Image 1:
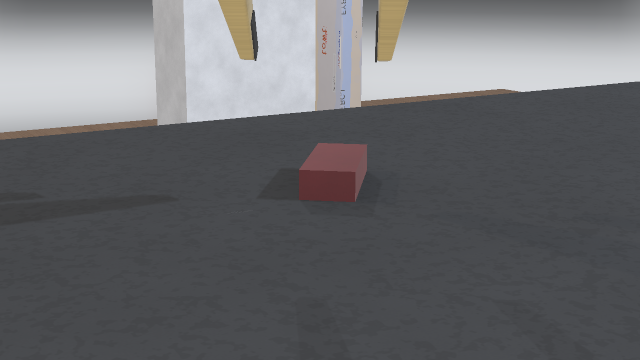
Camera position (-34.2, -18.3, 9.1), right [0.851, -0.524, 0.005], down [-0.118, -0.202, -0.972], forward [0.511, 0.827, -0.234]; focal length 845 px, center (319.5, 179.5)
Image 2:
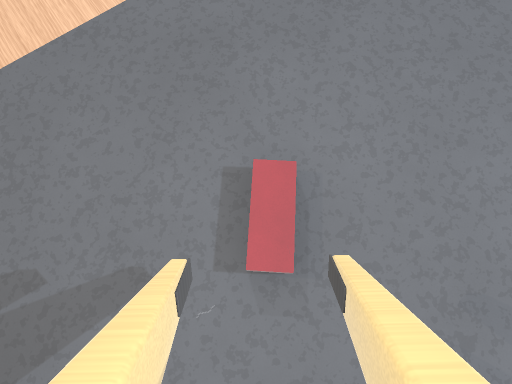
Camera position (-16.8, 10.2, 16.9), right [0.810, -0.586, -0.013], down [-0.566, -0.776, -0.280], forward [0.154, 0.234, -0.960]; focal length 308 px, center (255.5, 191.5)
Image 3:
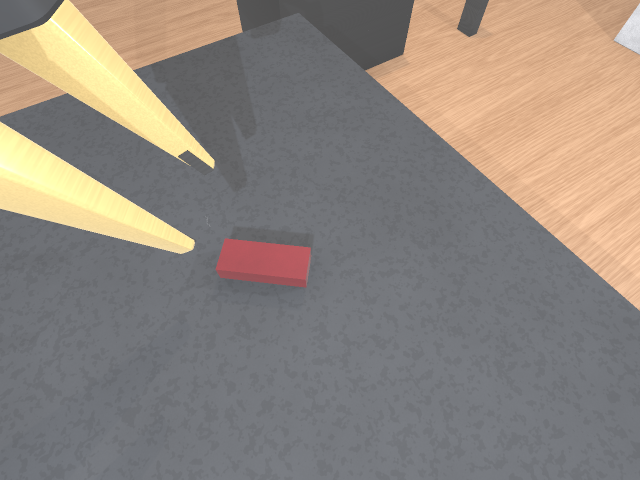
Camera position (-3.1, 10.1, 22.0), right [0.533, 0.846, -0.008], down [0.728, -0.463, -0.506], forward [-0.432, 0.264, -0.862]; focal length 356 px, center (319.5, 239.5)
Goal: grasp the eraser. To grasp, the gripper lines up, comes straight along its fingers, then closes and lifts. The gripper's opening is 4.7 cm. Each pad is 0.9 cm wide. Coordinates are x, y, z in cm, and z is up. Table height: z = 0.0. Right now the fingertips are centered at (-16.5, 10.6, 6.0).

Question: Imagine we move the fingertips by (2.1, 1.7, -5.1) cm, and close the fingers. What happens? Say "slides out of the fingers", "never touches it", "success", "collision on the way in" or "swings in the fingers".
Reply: success

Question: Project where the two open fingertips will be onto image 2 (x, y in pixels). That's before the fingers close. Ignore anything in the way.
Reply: (228, 222) and (317, 219)

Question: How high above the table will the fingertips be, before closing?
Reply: 0.9 cm

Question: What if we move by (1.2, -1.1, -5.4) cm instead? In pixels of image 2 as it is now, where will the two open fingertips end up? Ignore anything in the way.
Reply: (245, 277) and (337, 275)

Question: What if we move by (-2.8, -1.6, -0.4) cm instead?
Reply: (148, 359) and (291, 356)
